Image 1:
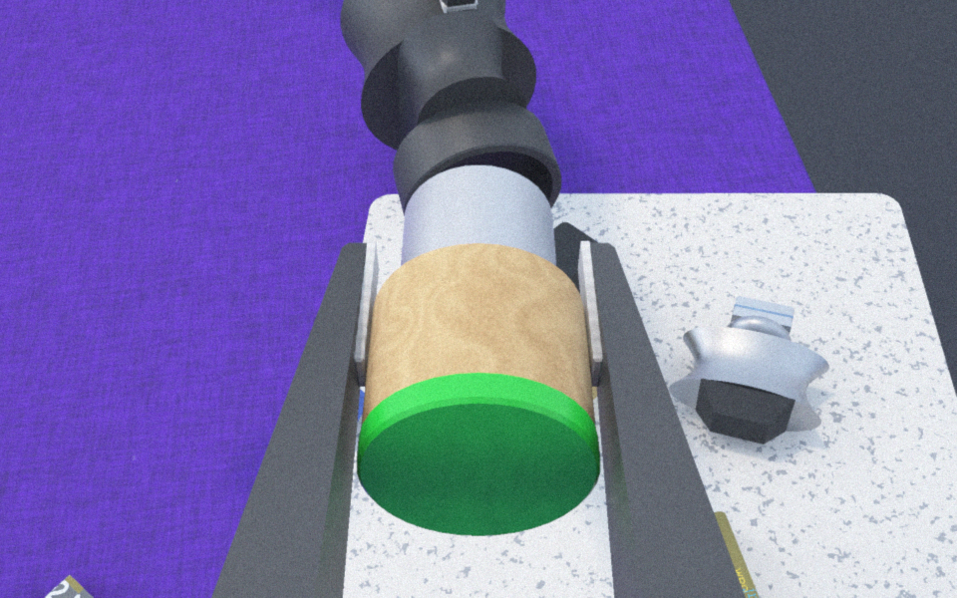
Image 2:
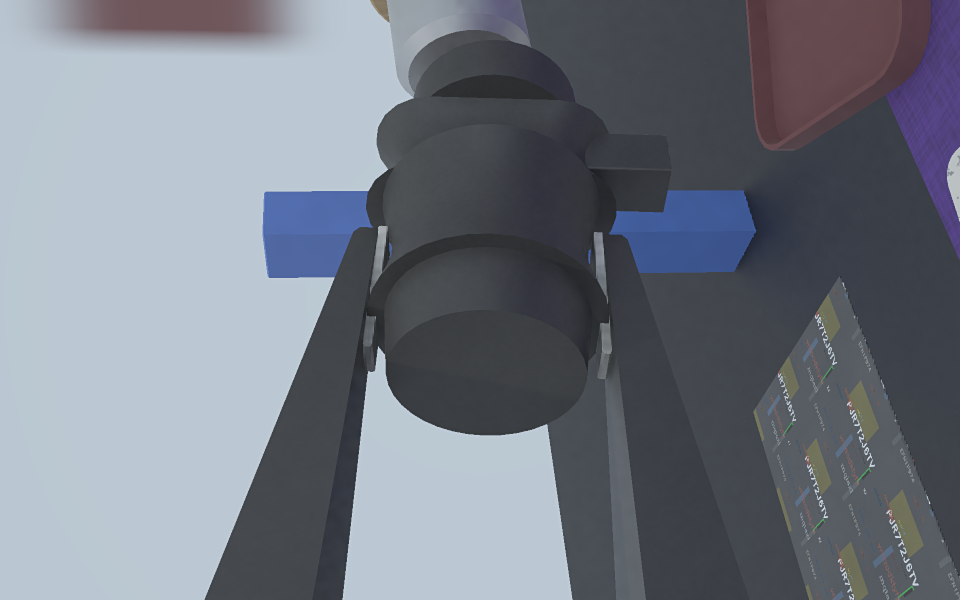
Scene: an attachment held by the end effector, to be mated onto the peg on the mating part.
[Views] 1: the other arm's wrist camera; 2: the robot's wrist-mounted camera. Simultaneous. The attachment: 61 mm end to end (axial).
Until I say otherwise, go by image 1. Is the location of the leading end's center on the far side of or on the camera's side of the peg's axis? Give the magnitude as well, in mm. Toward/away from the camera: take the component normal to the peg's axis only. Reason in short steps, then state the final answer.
Image 1: leading end at [484, 201], peg at [478, 215]
Image 2: leading end at [494, 109], peg at [465, 71]
Let g be the gap along the axis, d the offset away from image 1's camera, and s the offset to the right in image 1
s ≈ 1.0 mm
In image 1 it looks 2.6 mm out along the axis: 0.66 g - 0.75 d = 2.6
In image 2 it looks 3.8 mm across the axis (right is positive): 0.99 d - 0.16 s = 3.8
Solving: g = 8.5 mm, d = 4.0 mm
Final answer: Far side, 4.0 mm

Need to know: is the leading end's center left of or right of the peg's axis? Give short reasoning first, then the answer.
Leading end at [484, 201], peg at [478, 215]
Gap along the axis ≈ 8.5 mm
Pushed straight on, it lands at [484, 233]
Its miss has a component of 5.8 px right
Scale that way ≈ 5.83 px/mm
Offset = 5.8 / 5.83 = 1.0 mm
Final answer: Right

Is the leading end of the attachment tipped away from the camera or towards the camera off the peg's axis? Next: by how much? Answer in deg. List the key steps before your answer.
Leading end at [484, 201]
50 mm back along its center line: [425, 16]
If it were straight, that would be at [483, 47]
The difference has a component of 37.6 px towards the camera
At about 4.22 px/mm, that's 37.6 / 4.22 = 8.9 mm
Its back end leans asin(8.9 / 50) = 10° that way, so its leading end points away from the camera
Final answer: Away, 10 degrees

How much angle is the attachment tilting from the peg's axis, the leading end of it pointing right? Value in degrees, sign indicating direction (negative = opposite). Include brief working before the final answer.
Leading end at [484, 201]
50 mm back along its center line: [425, 16]
If it were straight, that would be at [483, 47]
The difference has a component of 57.0 px left
At about 4.76 px/mm, that's 57.0 / 4.76 = 12.0 mm
Its back end leans asin(12.0 / 50) = 14° that way, so its leading end points right
Final answer: 14
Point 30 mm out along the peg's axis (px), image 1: [478, 111]
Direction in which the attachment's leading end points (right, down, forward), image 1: [0.24, 0.81, -0.53]
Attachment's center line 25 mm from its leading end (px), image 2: [491, 202]
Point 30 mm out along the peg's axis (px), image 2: [490, 208]
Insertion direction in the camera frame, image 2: [-0.14, -0.87, 0.47]
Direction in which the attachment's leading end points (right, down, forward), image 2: [0.03, -0.73, 0.68]
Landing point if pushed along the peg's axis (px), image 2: [487, 73]
